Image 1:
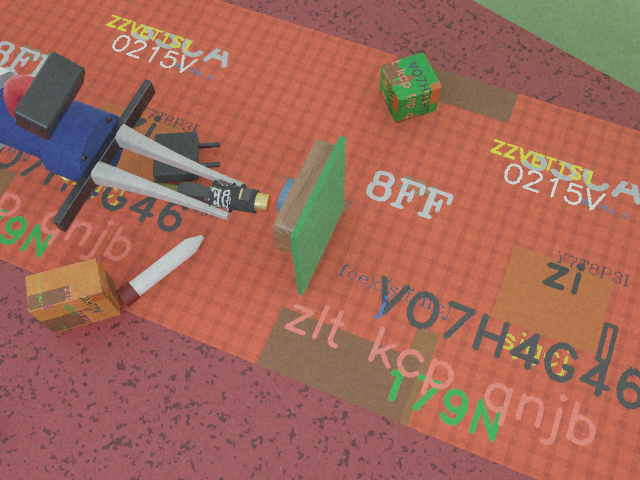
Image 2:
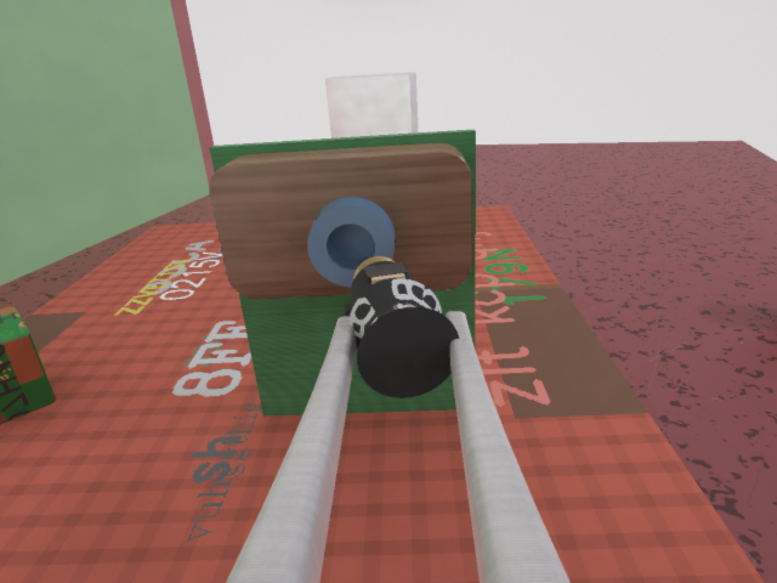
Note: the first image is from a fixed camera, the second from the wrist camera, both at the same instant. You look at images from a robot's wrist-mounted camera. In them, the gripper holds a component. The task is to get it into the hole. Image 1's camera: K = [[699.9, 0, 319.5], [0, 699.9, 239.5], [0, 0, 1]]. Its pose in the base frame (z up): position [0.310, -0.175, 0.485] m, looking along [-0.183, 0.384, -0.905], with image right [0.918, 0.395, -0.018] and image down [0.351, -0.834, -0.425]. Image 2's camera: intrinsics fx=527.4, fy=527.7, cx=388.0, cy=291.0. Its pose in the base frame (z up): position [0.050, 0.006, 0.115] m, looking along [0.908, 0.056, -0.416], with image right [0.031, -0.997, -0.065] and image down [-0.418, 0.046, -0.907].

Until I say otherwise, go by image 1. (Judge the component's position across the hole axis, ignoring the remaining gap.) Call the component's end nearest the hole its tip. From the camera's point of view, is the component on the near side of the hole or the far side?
The far side.

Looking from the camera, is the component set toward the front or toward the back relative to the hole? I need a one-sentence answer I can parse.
It is set toward the back.

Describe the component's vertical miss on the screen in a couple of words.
Too far down

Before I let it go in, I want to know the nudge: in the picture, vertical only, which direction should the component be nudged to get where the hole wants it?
Up

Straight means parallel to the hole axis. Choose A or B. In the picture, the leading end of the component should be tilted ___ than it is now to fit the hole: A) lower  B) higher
A

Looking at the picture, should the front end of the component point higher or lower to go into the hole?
lower

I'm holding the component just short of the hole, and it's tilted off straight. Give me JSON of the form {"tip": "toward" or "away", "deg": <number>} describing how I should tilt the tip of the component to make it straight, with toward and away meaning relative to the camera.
{"tip": "toward", "deg": 4}

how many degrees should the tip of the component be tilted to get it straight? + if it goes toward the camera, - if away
+4°
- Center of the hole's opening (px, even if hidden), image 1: [284, 195]
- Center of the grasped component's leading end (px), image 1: [268, 203]
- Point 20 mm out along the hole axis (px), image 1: [258, 185]
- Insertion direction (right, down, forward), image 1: [0.92, 0.35, -0.18]
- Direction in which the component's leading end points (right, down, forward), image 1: [0.98, 0.16, -0.11]
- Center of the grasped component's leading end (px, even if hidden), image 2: [377, 278]
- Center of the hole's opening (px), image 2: [350, 247]
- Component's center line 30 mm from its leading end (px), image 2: [399, 331]
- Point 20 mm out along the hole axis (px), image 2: [343, 275]
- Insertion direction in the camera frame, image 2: [0.03, -0.42, 0.91]
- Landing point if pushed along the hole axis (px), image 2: [378, 265]
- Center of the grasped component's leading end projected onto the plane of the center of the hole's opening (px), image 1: [280, 208]

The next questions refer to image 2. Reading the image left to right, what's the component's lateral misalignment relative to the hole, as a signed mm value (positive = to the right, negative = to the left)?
+9 mm

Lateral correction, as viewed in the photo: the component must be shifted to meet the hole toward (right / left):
Left

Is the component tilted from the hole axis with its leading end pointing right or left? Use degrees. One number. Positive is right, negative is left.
-12

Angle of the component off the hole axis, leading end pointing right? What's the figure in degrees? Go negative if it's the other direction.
-12
